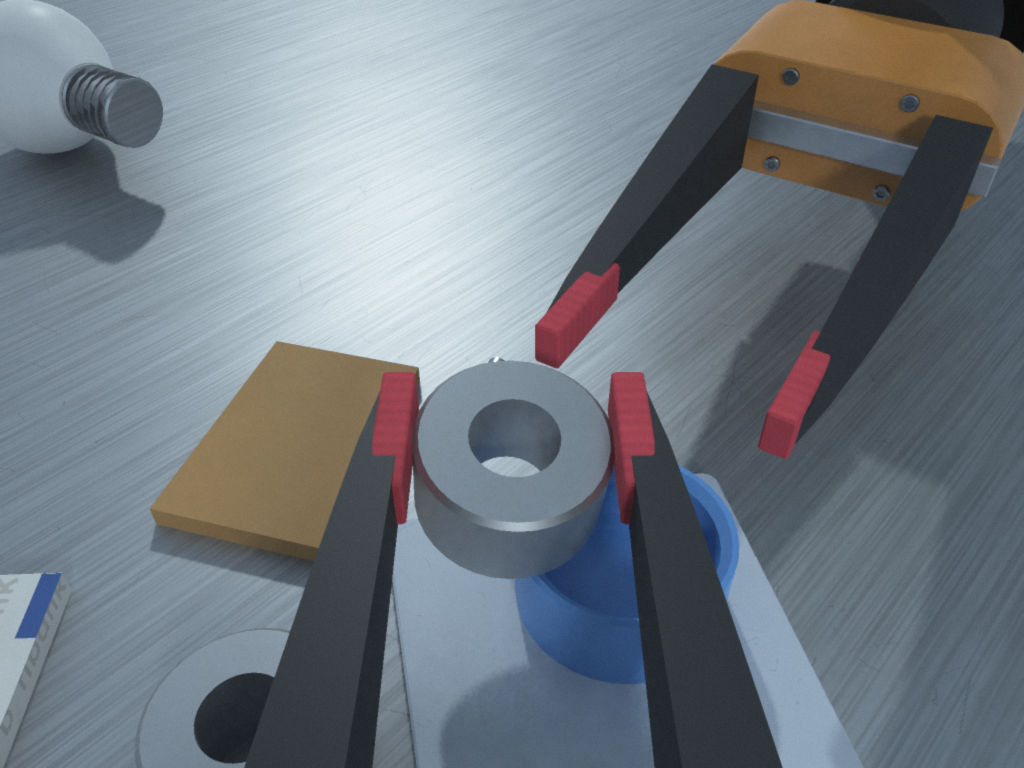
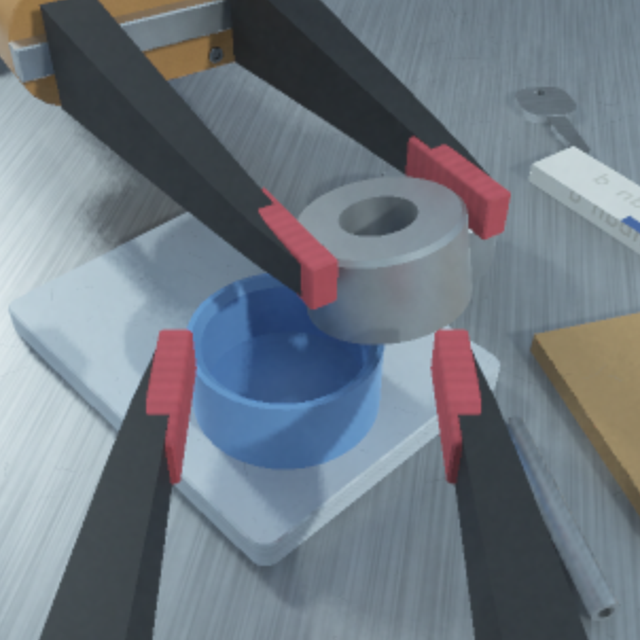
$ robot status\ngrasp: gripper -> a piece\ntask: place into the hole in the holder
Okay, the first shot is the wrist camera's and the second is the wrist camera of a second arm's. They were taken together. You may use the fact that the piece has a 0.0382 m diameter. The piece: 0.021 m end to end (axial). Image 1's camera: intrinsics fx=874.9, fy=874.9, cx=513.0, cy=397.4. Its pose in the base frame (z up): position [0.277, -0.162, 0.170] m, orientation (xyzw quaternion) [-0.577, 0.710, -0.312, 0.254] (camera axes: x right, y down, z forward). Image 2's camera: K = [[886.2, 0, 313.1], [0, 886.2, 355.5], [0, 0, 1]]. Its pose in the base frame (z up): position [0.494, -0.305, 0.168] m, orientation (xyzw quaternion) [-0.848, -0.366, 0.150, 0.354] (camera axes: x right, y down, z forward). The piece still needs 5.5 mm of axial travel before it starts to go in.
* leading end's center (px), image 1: x=507, y=492
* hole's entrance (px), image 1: x=626, y=531
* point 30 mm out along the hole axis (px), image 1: x=640, y=426
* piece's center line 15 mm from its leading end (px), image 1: x=512, y=453
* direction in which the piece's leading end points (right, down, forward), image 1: [-0.07, 0.59, 0.80]
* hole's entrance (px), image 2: x=285, y=335
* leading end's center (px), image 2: x=388, y=294
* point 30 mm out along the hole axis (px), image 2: x=282, y=228
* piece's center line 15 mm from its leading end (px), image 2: x=380, y=238
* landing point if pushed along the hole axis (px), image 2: x=386, y=312
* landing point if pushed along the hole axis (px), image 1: x=507, y=510

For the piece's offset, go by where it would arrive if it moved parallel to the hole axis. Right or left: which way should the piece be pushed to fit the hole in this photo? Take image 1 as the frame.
It should be pushed to the right.

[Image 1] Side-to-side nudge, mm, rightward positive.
25 mm

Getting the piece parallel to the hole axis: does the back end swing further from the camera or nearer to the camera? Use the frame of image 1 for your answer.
further

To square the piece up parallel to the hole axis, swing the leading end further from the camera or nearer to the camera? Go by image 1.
nearer

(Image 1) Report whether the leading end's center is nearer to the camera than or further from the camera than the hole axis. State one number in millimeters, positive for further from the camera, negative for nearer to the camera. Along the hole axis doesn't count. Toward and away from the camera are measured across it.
3
